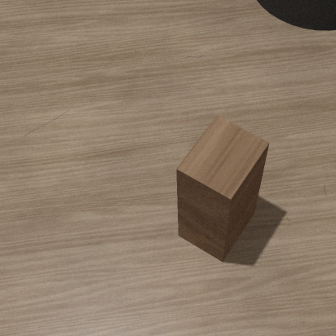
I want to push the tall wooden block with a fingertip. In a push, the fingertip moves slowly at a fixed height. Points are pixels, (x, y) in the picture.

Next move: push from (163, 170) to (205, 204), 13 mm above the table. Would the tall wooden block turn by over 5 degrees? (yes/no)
no
